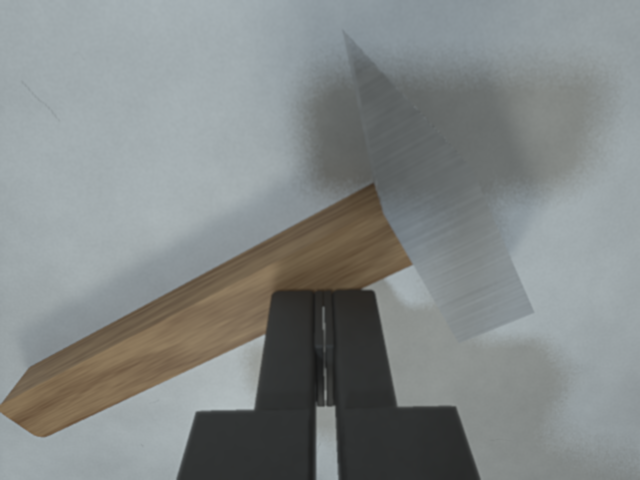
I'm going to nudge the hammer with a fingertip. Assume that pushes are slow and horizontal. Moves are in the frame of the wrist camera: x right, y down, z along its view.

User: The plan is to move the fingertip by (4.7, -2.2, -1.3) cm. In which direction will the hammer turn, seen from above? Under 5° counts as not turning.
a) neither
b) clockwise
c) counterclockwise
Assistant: c
